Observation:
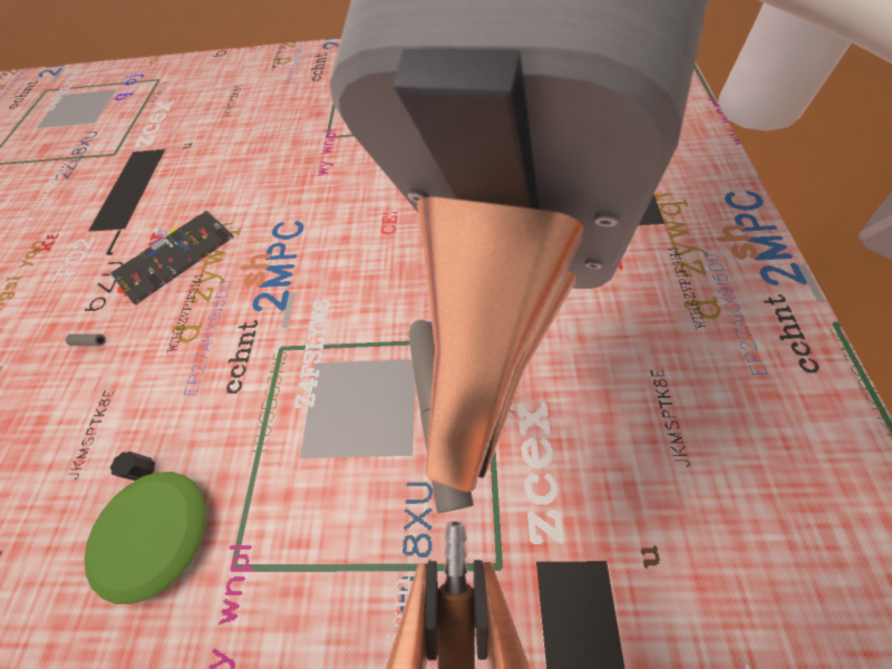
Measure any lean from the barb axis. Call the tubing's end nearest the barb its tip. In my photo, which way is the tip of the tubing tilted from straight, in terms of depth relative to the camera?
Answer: Toward the camera
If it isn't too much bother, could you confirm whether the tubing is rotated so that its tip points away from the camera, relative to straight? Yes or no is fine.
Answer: No
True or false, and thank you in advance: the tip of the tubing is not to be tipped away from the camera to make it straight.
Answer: False
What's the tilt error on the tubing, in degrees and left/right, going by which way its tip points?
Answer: 11° right
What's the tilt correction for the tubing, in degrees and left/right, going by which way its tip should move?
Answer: 11° left
